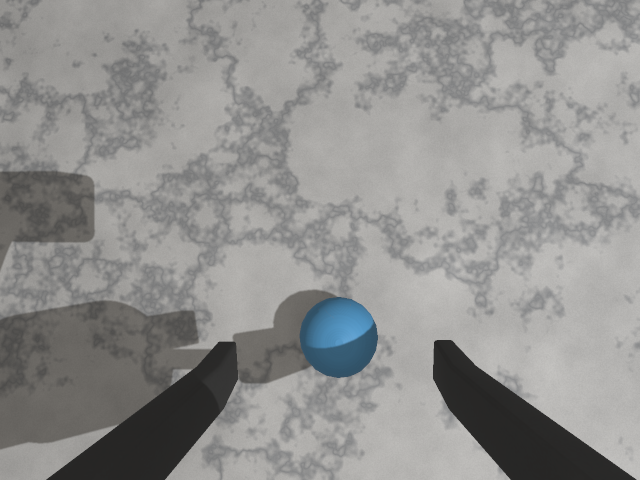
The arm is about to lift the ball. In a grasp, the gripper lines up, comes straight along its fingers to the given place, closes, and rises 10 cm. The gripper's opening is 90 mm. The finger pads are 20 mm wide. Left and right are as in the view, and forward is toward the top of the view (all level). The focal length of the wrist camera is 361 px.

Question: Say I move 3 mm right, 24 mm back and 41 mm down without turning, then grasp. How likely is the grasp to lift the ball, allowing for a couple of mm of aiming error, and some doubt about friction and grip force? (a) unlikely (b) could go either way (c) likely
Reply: a

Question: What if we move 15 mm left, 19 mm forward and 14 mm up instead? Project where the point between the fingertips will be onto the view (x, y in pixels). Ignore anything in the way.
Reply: (300, 322)

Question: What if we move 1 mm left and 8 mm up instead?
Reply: (331, 365)

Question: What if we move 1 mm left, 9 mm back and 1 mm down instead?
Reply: (332, 380)

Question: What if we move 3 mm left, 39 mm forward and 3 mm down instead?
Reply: (328, 275)

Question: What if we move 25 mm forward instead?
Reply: (334, 306)

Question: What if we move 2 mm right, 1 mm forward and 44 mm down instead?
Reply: (336, 342)

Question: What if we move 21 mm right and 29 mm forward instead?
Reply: (380, 296)

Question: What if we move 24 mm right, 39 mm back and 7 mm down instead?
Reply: (385, 444)
